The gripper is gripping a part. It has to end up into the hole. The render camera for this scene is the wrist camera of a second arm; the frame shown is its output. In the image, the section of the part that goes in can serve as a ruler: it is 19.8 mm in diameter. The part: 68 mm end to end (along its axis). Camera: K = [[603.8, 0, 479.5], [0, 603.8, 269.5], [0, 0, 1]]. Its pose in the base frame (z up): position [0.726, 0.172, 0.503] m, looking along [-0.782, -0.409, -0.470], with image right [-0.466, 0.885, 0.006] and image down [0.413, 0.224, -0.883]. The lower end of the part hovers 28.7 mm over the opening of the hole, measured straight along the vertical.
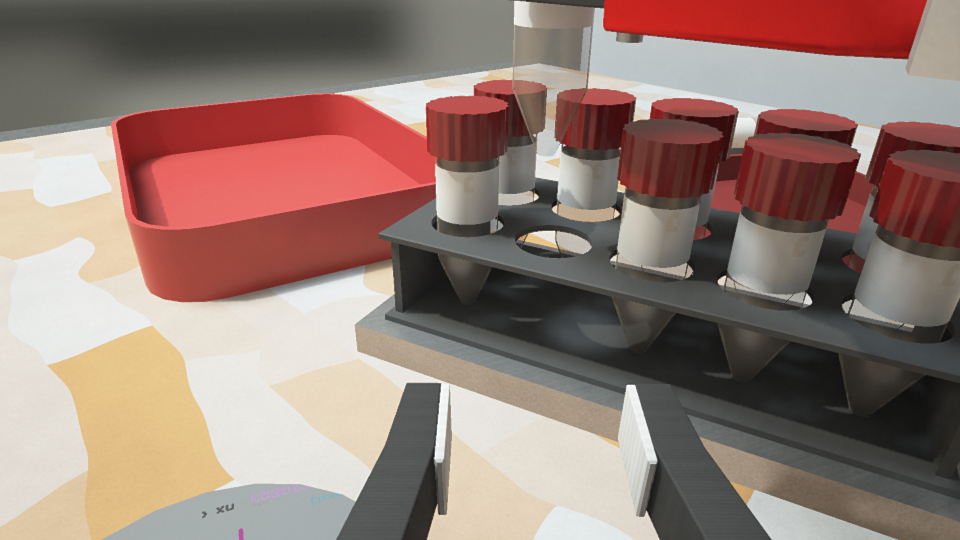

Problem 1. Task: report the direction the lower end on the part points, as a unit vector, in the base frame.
[0.00, 0.00, -1.00]
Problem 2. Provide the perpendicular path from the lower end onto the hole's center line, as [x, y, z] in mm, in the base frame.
[-5.8, 1.9, 0.0]
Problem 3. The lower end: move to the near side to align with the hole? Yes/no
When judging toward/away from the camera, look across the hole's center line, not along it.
No
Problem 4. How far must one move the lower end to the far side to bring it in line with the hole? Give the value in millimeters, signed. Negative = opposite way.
+4.8
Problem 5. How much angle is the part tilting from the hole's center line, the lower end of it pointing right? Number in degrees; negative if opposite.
0.0
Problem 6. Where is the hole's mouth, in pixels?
(553, 240)
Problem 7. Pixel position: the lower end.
(545, 153)
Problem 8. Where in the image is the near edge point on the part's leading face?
(545, 156)
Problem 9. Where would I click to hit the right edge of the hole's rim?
(592, 243)
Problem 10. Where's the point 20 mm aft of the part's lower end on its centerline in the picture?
(550, 79)
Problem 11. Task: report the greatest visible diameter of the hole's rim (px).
78
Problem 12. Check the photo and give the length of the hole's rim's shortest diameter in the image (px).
33
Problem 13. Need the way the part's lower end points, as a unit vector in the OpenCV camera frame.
[-0.01, 0.88, 0.47]
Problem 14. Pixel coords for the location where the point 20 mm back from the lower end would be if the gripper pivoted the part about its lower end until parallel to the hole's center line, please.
(550, 79)
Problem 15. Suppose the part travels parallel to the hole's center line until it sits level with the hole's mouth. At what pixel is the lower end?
(540, 246)
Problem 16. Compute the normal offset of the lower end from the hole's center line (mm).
6.1
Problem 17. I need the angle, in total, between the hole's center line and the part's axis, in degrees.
0.0
